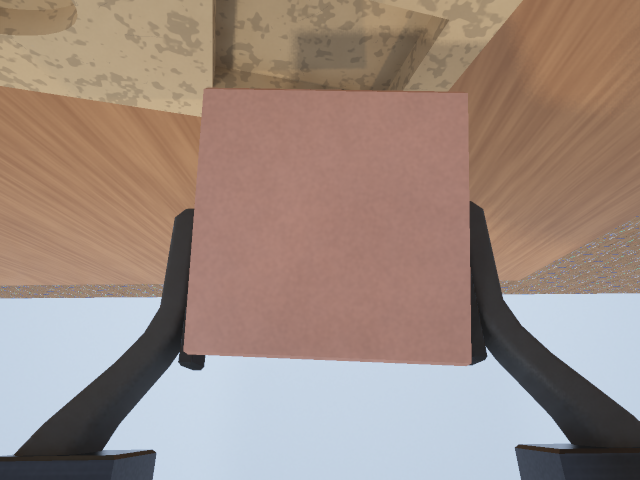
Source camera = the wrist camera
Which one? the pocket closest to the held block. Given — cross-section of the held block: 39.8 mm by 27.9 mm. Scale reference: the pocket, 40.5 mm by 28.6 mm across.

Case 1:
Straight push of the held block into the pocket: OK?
Not yet. Tilt the held block's back end 2° right and 12° toward the camera, pivoting on its leading end. Twist it 16° clockwise, as seen from its back end. Shift the held block 2.9 mm left and 0.9 mm toward the camera. Then push it straight in.

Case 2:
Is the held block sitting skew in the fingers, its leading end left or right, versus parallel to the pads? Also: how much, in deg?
3° right

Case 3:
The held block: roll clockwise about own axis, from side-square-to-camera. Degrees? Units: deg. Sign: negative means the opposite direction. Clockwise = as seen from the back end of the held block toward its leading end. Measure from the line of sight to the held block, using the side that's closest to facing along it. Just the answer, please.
-1

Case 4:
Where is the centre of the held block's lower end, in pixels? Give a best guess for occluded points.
[334, 126]

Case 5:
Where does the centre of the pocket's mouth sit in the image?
[318, 58]

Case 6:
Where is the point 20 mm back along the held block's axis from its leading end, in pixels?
[330, 232]

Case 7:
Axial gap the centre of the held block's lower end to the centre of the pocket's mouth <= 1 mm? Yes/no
No

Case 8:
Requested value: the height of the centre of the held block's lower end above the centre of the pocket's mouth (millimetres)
15.4

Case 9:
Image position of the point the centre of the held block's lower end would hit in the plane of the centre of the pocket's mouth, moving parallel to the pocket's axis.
[333, 61]
